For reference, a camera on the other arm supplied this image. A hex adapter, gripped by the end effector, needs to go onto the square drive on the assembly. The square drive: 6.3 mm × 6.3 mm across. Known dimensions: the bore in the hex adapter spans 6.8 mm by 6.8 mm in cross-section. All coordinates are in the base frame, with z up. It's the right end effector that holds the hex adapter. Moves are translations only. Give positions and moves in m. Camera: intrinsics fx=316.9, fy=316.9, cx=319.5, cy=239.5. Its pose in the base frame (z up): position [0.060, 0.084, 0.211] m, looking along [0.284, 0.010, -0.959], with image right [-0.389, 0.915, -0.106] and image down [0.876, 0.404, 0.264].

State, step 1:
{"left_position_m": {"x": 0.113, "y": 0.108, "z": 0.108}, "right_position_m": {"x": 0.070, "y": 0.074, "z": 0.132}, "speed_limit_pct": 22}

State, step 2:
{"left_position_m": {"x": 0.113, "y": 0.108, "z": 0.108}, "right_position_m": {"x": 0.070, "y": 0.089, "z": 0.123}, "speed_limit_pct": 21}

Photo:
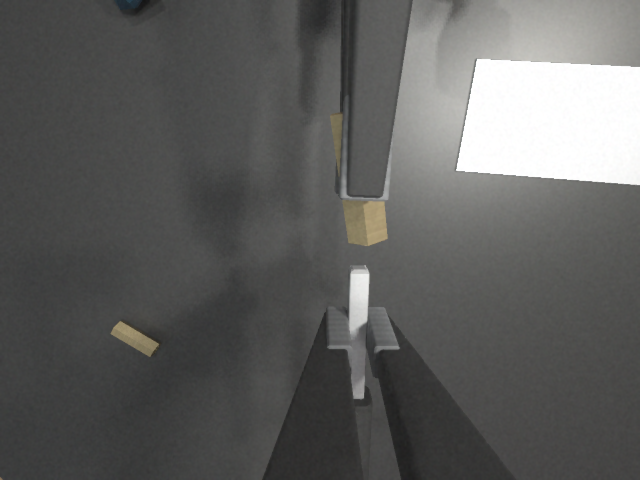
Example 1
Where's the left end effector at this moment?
{"x": 0.113, "y": 0.108, "z": 0.108}

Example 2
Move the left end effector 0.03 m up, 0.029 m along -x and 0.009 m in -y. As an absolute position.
{"x": 0.084, "y": 0.099, "z": 0.138}

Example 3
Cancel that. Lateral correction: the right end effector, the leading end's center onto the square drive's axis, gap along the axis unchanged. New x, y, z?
{"x": 0.071, "y": 0.087, "z": 0.118}
